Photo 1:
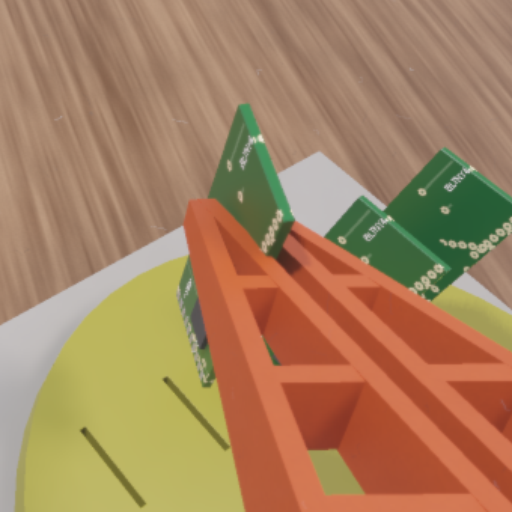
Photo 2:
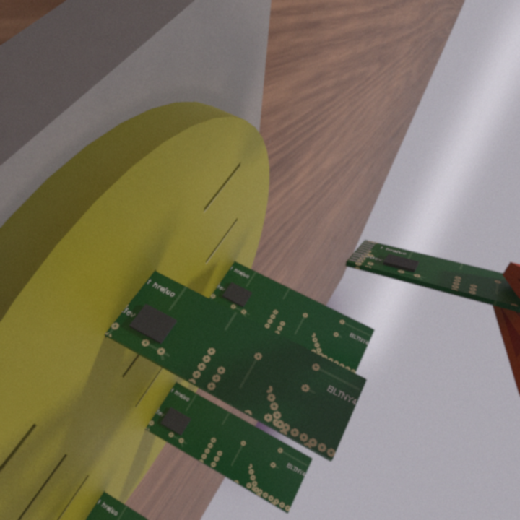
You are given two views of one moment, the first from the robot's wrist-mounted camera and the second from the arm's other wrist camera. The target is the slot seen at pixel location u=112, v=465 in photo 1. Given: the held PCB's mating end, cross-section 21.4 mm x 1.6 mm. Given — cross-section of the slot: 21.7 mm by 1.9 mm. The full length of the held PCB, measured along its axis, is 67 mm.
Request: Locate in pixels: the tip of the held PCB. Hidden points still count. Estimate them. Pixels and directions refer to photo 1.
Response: (192, 339)
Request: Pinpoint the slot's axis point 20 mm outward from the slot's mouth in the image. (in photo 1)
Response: (139, 435)
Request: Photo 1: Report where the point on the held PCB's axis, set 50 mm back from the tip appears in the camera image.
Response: (241, 218)
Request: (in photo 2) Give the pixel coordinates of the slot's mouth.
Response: (222, 186)
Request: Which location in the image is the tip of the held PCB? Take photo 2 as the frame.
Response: (355, 252)
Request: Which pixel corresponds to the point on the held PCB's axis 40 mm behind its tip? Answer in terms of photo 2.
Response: (491, 286)
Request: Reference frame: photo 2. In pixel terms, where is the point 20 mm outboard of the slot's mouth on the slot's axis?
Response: (281, 213)
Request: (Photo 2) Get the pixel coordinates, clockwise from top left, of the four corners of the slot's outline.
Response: (240, 162), (240, 166), (204, 212), (204, 208)
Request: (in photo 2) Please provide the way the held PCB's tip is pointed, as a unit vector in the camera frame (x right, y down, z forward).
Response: [-0.90, -0.25, 0.36]
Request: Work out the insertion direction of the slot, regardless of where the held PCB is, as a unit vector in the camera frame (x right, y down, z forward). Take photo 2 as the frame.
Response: [-0.88, -0.42, 0.21]
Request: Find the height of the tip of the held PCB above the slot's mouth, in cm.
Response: 4.40 cm
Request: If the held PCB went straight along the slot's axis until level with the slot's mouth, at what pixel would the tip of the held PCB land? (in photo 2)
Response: (233, 196)
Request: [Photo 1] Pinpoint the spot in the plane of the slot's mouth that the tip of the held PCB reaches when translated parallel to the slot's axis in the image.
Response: (127, 420)
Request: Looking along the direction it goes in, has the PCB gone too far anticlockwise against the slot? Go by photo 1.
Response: No
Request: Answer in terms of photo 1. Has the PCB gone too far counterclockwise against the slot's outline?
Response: No
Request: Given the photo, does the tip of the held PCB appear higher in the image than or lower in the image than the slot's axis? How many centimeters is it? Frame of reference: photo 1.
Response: higher, 1.16 cm
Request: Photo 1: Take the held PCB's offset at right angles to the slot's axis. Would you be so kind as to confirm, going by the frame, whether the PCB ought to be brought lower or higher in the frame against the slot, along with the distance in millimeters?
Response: Lower, 11.6 mm
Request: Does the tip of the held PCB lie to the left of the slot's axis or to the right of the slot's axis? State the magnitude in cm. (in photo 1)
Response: right, 0.64 cm
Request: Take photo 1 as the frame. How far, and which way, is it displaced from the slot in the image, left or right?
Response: 6.4 mm right
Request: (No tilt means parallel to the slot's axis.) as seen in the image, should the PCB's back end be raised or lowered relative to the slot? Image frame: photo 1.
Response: it should be raised.
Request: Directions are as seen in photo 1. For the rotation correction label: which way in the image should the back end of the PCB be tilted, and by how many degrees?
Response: Right, 13°
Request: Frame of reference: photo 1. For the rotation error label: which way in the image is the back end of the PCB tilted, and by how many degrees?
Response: Left, 13°
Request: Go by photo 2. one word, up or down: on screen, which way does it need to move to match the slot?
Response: up
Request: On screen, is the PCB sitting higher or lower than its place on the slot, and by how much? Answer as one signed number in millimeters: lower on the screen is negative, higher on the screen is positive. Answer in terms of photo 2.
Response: -1.4 mm
